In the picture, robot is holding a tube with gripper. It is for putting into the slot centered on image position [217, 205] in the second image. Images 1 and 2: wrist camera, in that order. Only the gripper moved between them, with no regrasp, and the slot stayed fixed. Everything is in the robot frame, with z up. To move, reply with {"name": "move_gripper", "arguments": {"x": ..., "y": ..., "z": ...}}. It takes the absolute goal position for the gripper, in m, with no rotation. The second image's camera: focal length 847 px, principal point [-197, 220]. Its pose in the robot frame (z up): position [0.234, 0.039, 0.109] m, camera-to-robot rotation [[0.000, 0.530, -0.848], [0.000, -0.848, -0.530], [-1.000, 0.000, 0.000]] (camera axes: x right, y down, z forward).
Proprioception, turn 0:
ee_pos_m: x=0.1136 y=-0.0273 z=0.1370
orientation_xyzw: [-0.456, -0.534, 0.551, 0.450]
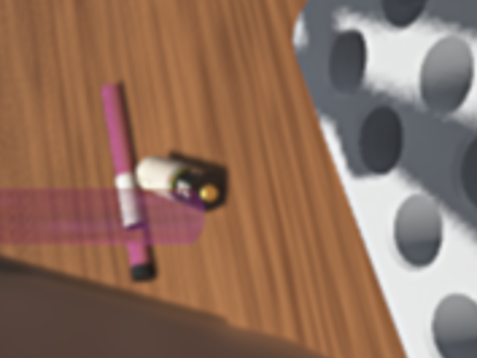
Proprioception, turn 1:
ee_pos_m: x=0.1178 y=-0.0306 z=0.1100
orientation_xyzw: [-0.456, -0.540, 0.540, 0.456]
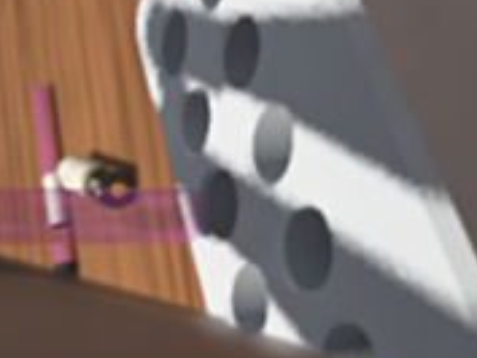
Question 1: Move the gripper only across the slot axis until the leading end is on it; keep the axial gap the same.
{"name": "move_gripper", "arguments": {"x": 0.1199, "y": -0.0273, "z": 0.1100}}
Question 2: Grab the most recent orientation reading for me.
[-0.456, -0.540, 0.540, 0.456]
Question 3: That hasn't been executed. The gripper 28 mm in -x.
{"name": "move_gripper", "arguments": {"x": 0.0898, "y": -0.0306, "z": 0.1100}}
